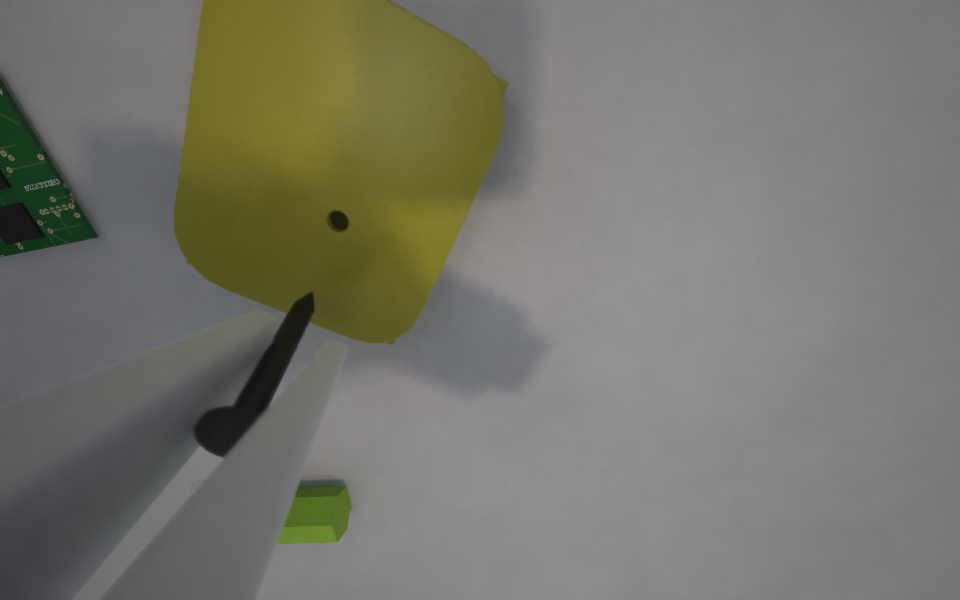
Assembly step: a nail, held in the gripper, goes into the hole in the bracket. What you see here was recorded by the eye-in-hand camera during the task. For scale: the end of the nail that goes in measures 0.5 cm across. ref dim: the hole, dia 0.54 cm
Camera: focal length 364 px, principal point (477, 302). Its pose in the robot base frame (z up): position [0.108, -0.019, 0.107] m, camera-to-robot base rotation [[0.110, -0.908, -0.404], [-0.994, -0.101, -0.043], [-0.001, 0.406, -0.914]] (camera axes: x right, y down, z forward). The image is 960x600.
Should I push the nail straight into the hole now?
Not yet. Tilt the nail's back end 7.3 degrees to the left and 6.8 degrees toward the top of the picture, pivoting on its leading end. Shift the nail 8.7 mm to the right and 18.0 mm toward the top of the picture. Then guide it straight in.
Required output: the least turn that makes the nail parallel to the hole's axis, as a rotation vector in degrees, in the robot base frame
[-8, 6, 0]
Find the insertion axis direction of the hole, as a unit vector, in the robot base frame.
[0.00, 0.00, -1.00]
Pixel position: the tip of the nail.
(311, 292)
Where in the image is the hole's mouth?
(337, 221)
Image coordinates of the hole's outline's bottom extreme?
(339, 232)
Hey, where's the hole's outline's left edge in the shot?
(326, 221)
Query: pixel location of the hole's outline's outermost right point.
(348, 221)
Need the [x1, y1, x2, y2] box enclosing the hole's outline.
[326, 210, 348, 232]
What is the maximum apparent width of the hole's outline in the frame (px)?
24
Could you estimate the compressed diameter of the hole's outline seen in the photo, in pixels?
20
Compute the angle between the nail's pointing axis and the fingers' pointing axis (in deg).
10.1
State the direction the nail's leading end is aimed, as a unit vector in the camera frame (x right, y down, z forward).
[-0.13, -0.51, 0.85]
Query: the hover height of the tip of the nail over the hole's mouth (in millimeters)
2.2
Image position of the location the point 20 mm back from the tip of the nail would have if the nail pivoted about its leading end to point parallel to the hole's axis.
(272, 329)
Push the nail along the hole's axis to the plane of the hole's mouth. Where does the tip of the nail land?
(315, 289)
